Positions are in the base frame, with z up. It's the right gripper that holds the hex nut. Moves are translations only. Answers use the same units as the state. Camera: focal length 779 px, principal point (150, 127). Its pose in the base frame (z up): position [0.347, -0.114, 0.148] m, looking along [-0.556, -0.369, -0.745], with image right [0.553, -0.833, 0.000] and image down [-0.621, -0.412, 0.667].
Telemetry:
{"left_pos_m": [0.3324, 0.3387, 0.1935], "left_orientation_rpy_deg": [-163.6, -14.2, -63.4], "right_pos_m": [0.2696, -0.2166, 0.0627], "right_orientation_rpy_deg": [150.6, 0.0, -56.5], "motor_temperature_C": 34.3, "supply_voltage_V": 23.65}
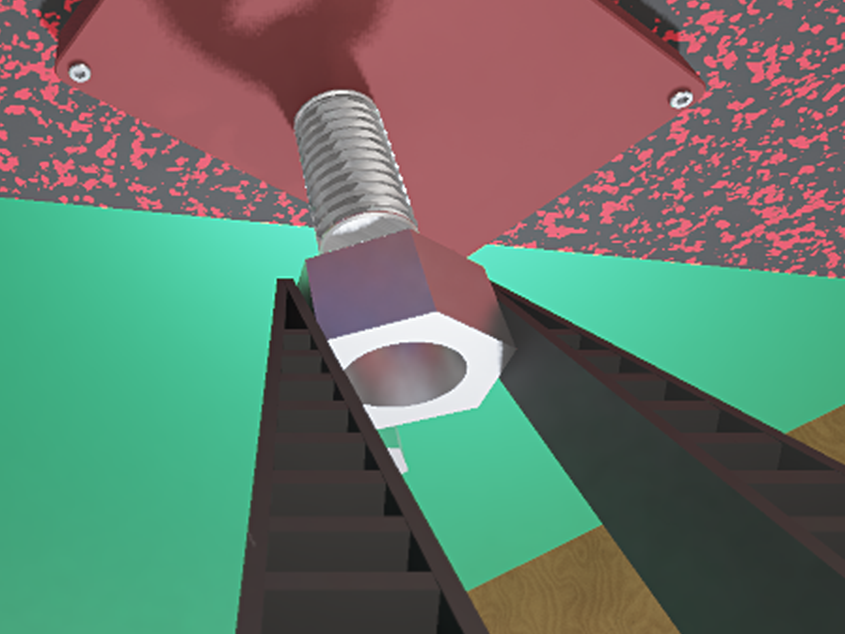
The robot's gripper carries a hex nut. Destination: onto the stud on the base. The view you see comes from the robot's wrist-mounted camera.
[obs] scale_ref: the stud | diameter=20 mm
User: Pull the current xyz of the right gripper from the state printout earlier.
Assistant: [0.2696, -0.2166, 0.0627]
